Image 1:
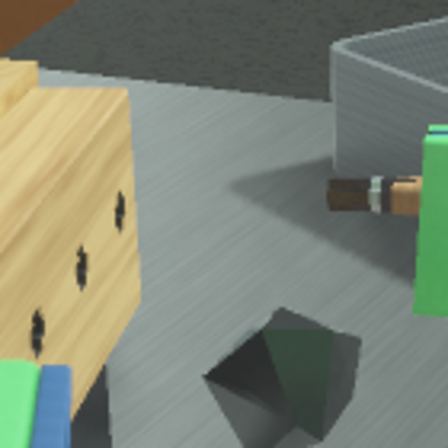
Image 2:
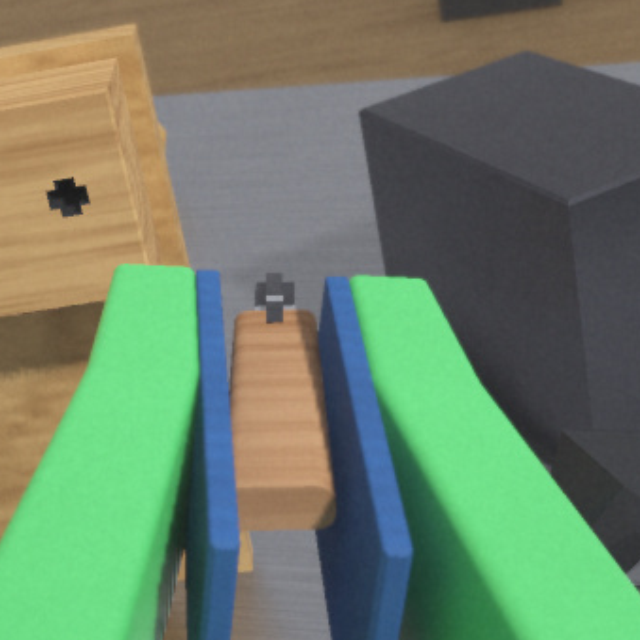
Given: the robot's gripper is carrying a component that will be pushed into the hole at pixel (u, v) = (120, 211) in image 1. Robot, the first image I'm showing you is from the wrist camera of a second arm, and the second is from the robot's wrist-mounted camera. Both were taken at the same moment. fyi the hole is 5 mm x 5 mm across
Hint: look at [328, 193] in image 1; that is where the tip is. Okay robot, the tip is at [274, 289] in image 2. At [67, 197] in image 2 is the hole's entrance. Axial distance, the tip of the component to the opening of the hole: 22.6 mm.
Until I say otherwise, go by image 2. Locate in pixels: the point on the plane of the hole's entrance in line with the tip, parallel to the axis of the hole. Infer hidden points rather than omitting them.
[273, 209]

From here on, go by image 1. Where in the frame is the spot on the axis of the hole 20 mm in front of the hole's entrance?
[277, 216]

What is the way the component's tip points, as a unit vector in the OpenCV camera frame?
[-0.98, -0.03, 0.19]

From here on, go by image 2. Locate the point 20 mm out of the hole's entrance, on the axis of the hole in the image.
[46, 265]

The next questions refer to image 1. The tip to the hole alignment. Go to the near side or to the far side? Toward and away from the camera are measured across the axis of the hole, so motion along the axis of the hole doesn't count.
Near side

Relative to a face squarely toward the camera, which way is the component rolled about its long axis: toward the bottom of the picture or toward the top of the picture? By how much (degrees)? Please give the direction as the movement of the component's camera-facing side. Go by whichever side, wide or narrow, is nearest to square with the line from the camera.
Hard to tell from this view: probably between 11 degrees up and 36 degrees down. A closer look or another angle would help.

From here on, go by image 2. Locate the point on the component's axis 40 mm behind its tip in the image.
[277, 492]

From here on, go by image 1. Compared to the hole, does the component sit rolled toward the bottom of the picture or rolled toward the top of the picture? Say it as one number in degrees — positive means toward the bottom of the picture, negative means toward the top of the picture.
-8

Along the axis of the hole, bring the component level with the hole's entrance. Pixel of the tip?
[167, 189]

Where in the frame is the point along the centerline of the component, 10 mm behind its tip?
[402, 195]

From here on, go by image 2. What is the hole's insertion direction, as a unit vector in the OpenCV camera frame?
[0.05, -0.39, 0.92]

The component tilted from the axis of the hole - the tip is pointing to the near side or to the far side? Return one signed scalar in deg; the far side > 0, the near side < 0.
0
